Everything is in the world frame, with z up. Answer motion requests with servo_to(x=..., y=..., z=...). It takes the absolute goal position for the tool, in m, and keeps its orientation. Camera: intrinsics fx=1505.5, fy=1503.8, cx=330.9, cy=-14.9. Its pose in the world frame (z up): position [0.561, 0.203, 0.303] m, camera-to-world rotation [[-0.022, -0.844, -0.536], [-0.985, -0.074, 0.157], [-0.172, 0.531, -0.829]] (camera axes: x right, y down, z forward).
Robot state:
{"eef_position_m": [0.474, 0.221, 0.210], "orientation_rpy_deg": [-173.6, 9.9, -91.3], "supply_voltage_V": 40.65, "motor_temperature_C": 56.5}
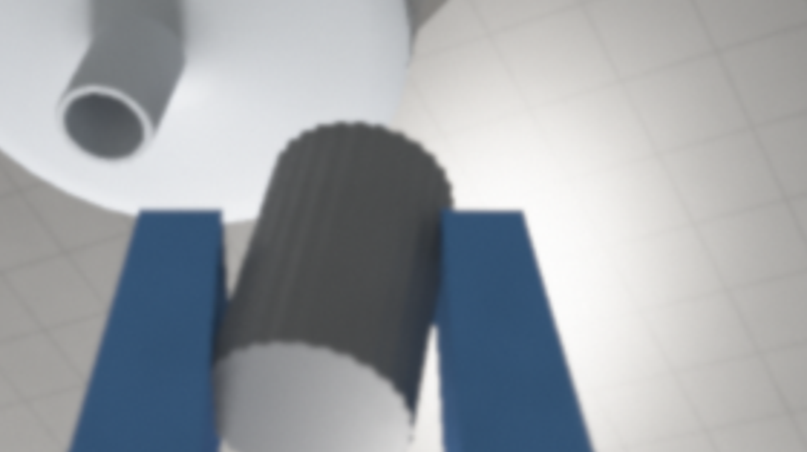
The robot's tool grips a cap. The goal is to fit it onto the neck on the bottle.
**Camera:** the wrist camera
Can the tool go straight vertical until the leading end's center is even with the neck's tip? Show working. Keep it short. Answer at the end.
Now at [0.474, 0.221, 0.210]
Move by [0.000, 0.000, -0.012]
x: 0.474 + 0.000 = 0.474
y: 0.221 + 0.000 = 0.221
z: 0.210 - 0.012 = 0.198
So: servo_to(x=0.474, y=0.221, z=0.198)
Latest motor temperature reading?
56.5 C
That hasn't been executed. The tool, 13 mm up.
servo_to(x=0.474, y=0.221, z=0.223)
